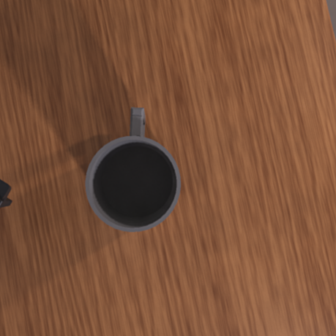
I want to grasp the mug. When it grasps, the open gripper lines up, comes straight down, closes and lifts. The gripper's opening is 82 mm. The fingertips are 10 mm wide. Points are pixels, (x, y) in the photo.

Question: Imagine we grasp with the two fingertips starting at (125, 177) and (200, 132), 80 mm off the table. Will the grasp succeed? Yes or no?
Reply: Yes
